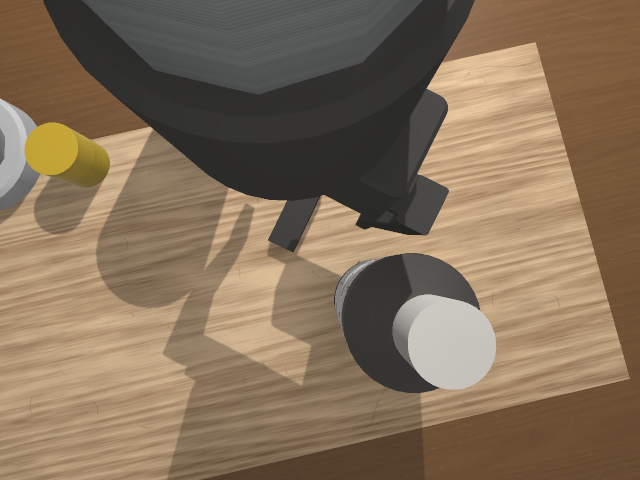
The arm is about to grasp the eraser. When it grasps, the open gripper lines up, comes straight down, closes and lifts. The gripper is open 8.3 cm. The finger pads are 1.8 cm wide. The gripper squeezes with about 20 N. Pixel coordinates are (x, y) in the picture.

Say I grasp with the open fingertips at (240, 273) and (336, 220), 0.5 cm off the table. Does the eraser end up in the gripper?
No.
